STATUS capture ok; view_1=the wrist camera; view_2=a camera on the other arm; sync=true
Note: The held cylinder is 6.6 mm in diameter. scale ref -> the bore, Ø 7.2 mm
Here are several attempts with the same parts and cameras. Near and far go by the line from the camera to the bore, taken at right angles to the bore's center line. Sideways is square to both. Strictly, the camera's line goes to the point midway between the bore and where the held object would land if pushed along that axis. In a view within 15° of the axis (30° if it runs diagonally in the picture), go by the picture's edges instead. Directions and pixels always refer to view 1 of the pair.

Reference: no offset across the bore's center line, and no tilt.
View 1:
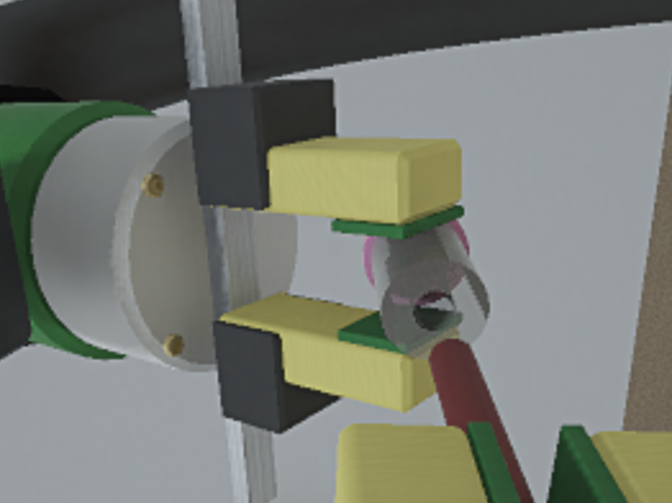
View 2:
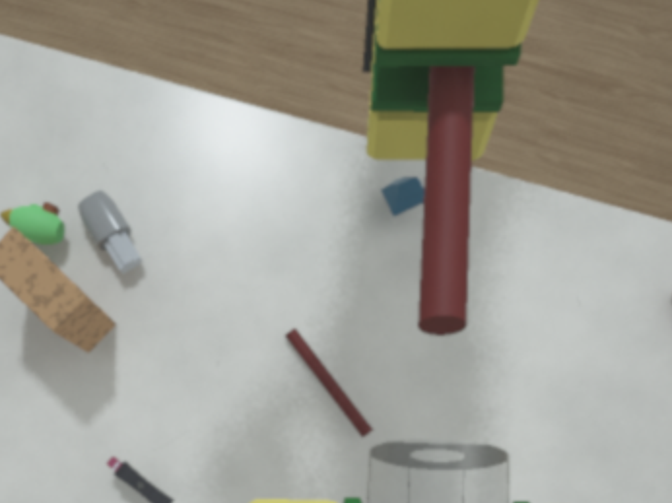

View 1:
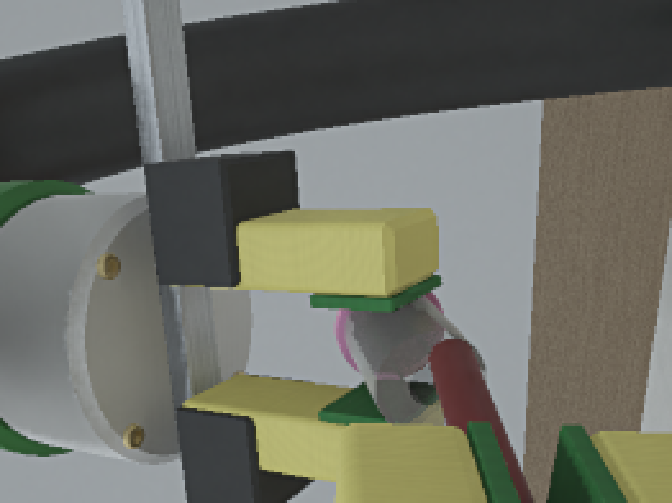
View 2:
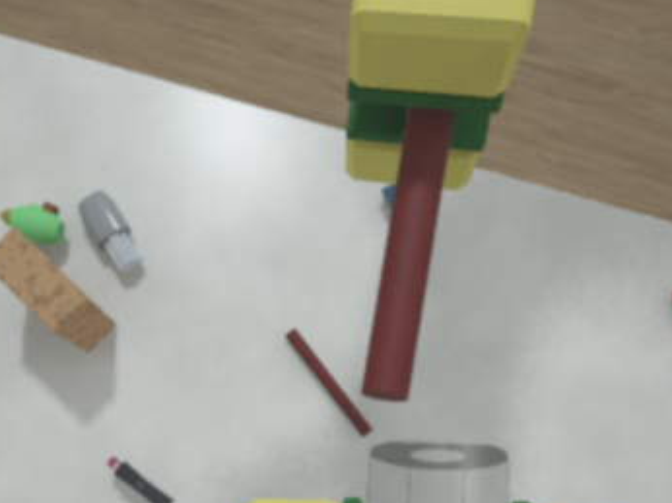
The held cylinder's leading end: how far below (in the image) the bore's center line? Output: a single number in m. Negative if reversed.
-0.007

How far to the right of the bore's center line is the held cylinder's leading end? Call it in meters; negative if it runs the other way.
0.000

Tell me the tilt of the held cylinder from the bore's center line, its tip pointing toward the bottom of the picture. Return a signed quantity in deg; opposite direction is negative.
-5.2

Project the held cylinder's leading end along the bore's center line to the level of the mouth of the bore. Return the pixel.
x=436, y=341

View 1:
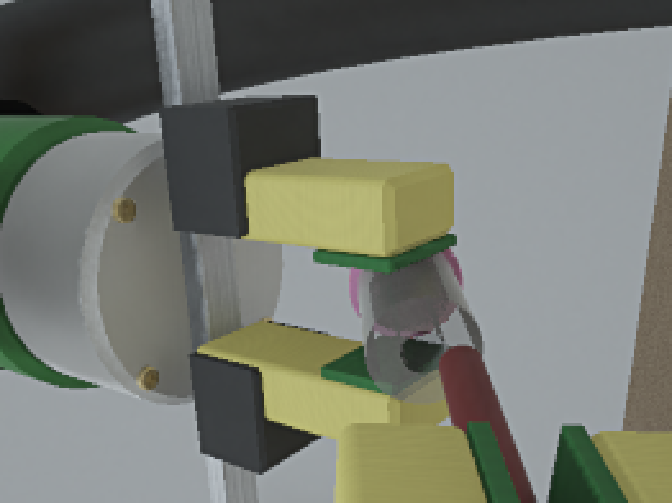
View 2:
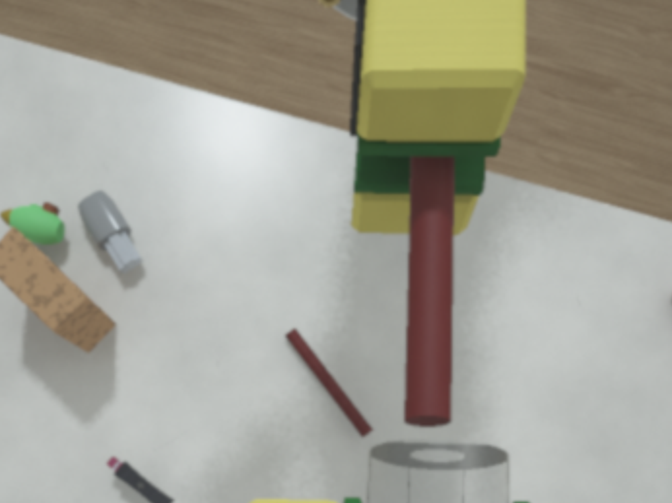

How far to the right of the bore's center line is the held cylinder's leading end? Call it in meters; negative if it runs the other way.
+0.005

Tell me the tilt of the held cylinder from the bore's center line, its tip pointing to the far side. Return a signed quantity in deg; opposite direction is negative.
+2.1

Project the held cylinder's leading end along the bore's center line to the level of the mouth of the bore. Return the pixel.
x=454, y=348

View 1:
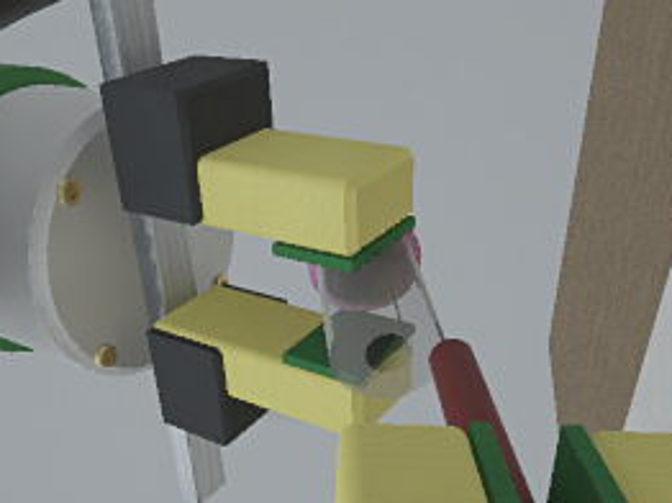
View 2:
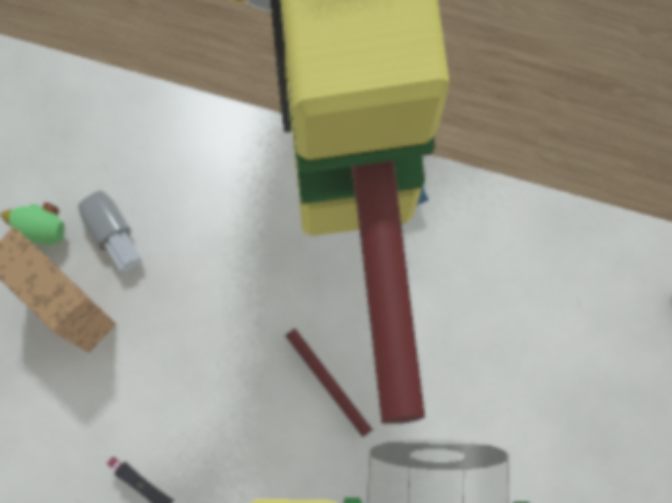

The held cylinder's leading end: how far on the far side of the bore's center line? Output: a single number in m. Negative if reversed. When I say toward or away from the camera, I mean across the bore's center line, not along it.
-0.001

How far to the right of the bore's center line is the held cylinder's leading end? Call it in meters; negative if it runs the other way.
+0.009

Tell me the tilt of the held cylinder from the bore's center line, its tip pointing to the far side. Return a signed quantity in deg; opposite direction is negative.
+11.0

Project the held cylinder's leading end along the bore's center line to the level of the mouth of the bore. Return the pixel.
x=441, y=332

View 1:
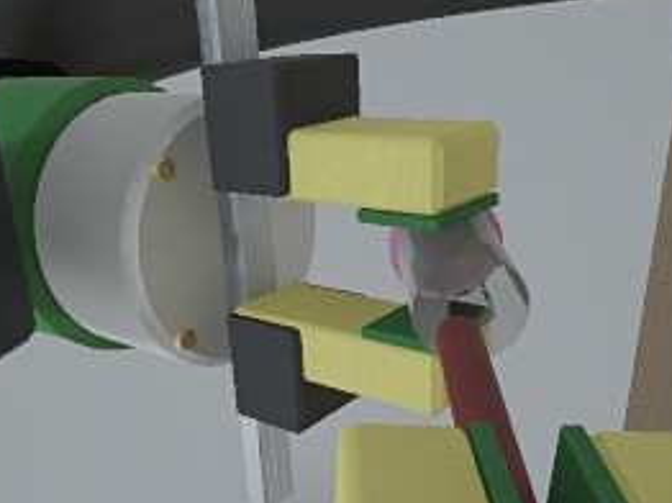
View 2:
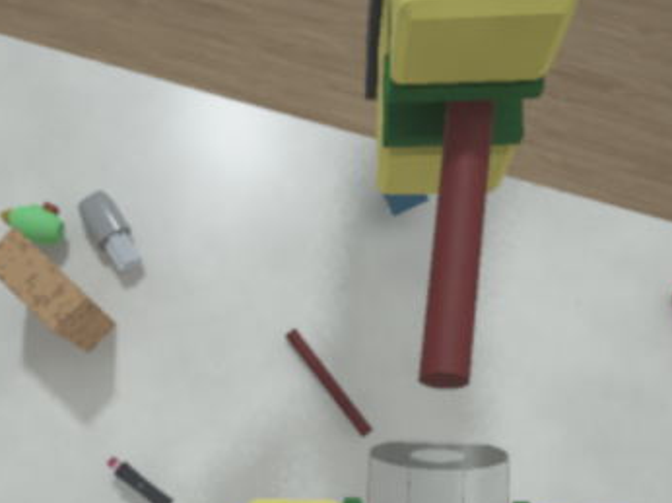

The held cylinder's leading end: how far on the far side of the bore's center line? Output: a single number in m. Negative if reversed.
-0.001

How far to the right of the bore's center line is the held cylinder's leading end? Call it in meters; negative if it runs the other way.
-0.003

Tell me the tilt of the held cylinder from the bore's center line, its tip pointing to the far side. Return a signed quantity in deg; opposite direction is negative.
-2.7

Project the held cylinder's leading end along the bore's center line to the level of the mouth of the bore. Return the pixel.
x=449, y=309

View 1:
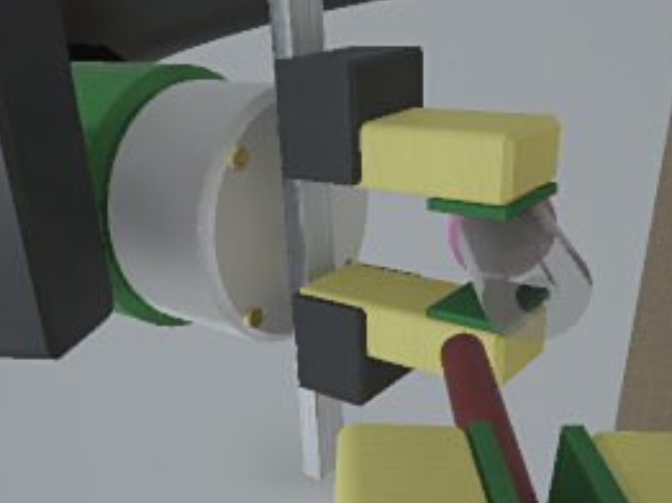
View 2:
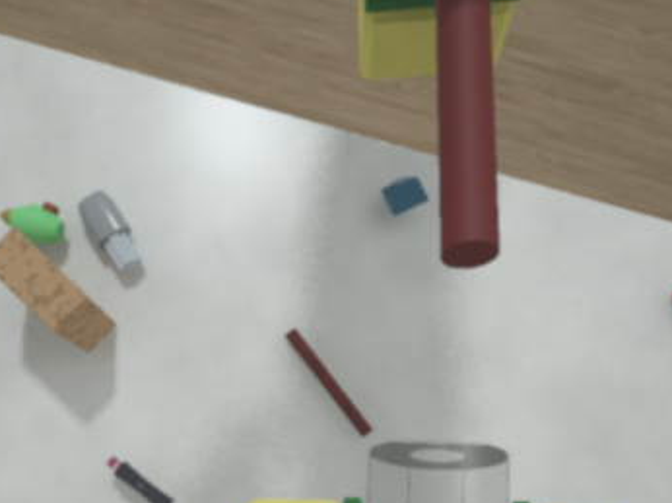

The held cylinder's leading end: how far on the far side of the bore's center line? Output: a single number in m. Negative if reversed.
-0.007

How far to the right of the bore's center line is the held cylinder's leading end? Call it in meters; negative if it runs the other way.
-0.014

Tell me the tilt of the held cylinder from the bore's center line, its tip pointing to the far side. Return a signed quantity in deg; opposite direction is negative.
+3.8

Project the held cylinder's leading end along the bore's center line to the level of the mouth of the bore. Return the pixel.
x=444, y=293
